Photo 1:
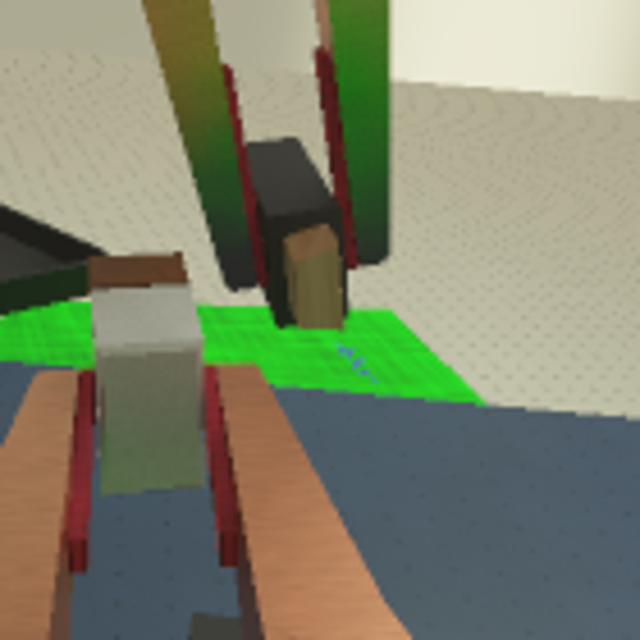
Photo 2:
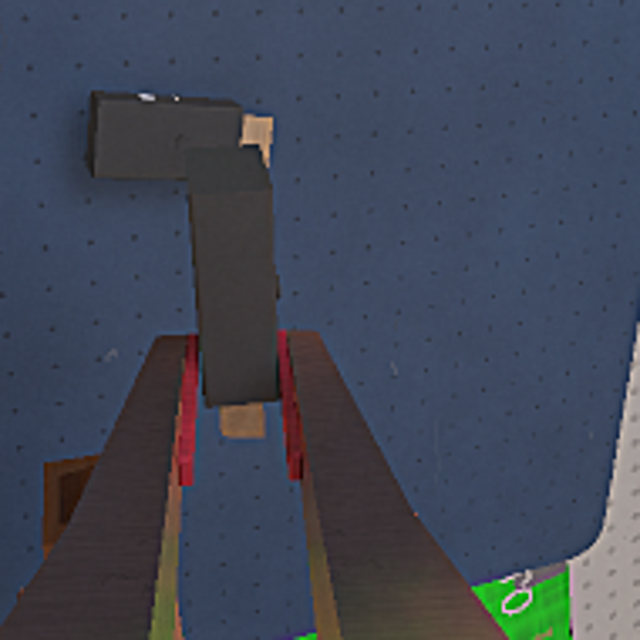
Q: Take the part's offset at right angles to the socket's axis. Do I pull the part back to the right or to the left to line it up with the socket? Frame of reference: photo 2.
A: left
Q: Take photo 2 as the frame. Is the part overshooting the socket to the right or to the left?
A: right
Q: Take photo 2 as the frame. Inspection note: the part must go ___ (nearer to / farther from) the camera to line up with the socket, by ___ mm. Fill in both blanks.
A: Nearer to, 3 mm
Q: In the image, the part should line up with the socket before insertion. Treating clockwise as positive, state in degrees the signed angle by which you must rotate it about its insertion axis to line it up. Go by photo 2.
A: -5.7°
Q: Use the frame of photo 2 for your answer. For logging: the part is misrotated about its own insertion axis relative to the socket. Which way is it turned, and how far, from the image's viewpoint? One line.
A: clockwise 5.7 degrees
